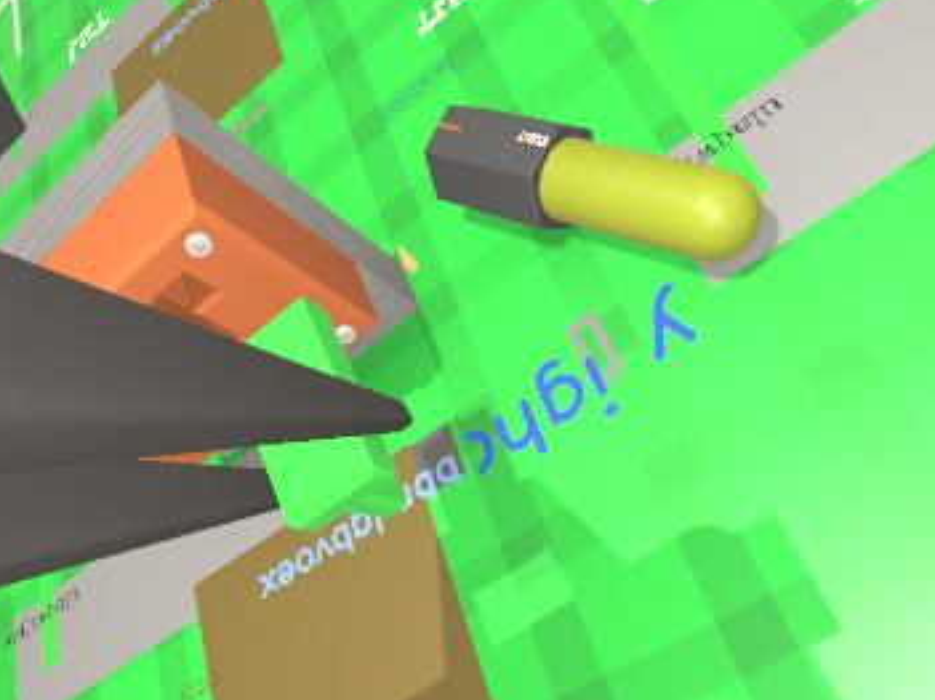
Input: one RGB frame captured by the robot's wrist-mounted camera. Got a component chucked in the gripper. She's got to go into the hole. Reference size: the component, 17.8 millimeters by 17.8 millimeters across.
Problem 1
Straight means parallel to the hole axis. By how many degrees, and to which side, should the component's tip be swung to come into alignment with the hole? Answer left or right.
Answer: 4 degrees, right
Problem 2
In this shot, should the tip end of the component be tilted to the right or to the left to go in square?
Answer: It should be tilted to the right.
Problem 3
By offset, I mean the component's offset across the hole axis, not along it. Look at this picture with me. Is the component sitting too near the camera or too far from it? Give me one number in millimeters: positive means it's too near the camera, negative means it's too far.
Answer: +6 mm
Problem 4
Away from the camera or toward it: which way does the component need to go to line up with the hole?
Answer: away
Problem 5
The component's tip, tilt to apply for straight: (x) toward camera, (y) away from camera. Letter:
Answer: y
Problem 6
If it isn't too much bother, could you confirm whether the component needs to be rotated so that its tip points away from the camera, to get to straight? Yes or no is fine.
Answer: Yes
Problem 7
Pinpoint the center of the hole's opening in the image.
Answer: [191, 330]
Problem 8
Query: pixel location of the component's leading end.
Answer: [295, 338]
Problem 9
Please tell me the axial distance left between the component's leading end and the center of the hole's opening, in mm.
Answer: 14
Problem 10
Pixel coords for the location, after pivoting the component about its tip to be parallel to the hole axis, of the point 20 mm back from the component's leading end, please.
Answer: [324, 427]
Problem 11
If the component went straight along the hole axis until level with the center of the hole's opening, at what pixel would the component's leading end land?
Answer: [277, 283]
